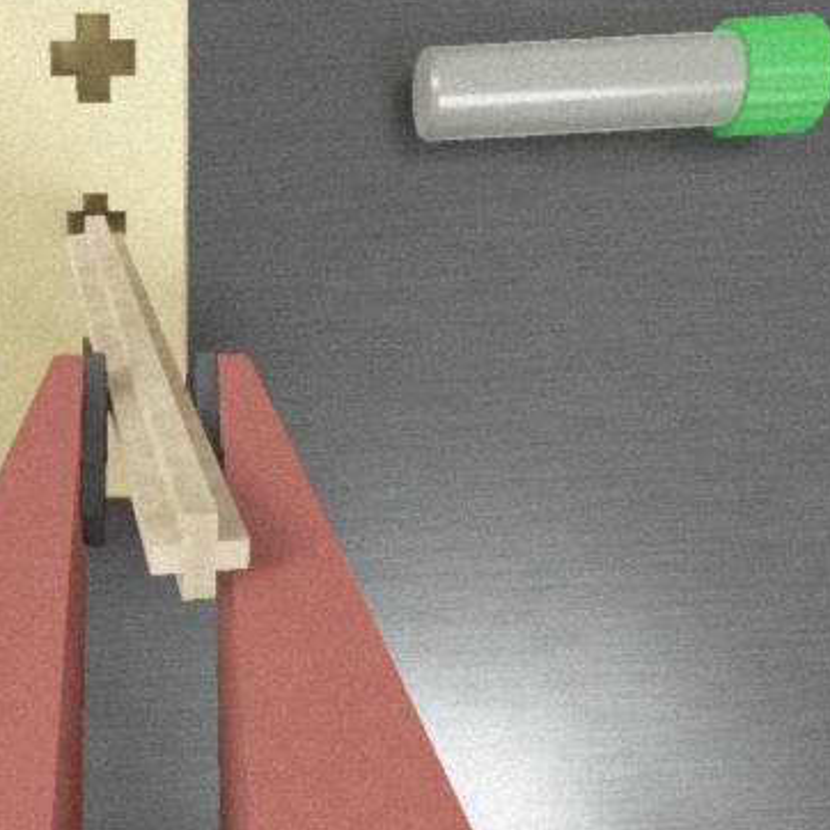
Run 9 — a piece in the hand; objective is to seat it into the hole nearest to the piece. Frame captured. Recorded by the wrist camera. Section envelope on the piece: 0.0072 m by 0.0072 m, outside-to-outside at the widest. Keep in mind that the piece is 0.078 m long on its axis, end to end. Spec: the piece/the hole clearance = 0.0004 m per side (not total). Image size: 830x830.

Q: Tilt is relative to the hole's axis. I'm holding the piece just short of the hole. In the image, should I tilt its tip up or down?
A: Down
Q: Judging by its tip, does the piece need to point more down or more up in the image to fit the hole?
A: down
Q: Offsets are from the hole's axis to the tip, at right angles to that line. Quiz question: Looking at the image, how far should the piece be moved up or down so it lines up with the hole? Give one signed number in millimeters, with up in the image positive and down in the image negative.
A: +1 mm
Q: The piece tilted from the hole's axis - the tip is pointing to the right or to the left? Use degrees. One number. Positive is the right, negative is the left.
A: -8
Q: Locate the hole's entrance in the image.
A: (96, 223)
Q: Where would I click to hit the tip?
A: (95, 242)
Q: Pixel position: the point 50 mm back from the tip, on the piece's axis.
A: (147, 400)
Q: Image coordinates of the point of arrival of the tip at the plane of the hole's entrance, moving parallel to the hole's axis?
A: (97, 232)
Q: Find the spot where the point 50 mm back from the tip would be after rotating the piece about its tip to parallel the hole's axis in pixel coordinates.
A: (70, 345)
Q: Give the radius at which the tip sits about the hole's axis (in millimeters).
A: 1 mm
